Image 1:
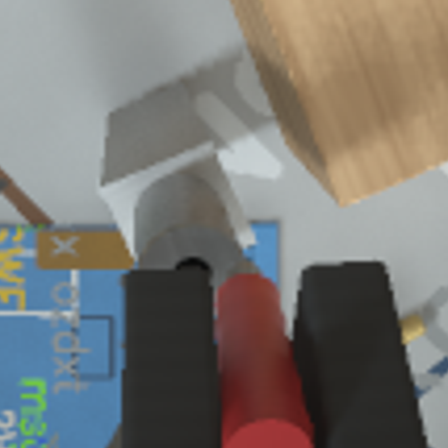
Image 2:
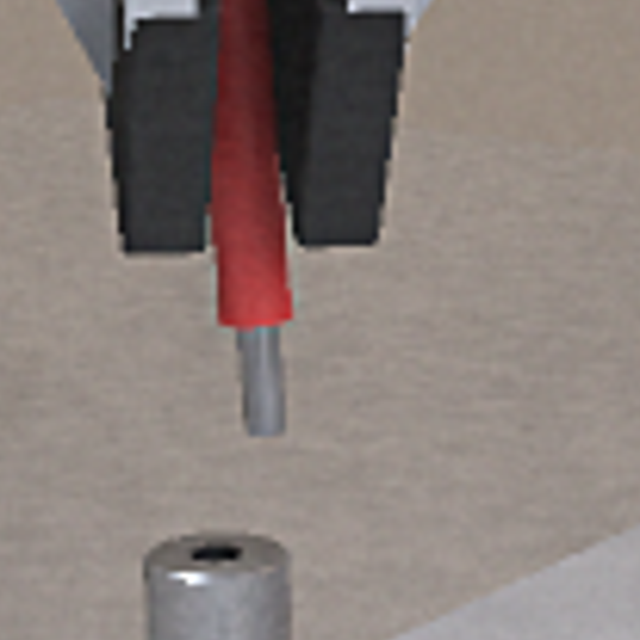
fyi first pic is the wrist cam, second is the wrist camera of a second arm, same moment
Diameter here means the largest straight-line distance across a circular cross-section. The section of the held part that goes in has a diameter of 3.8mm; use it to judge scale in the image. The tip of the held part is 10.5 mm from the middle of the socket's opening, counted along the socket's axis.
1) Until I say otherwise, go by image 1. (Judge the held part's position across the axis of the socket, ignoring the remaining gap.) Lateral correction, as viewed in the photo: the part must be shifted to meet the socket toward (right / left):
Left
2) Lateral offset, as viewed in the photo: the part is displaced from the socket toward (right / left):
Right
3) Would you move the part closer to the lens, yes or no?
No
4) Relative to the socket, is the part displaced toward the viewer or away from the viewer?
Toward the viewer
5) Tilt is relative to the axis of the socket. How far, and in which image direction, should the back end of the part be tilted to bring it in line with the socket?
4° to the right
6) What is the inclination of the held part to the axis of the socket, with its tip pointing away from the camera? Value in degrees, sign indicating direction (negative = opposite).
1
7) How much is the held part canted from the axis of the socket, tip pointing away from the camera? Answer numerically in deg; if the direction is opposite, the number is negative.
1
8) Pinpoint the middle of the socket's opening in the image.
(192, 274)
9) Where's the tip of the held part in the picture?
(244, 276)
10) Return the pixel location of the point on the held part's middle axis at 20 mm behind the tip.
(251, 331)
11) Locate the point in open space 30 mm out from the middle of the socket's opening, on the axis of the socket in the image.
(210, 357)
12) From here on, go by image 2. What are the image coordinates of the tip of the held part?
(266, 431)
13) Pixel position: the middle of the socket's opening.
(216, 553)
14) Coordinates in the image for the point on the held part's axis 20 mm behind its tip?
(247, 217)
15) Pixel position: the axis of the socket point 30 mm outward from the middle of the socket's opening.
(208, 229)
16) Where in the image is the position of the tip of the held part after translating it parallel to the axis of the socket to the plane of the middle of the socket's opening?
(268, 540)
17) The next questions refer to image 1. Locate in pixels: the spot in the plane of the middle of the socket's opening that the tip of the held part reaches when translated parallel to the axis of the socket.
(235, 253)
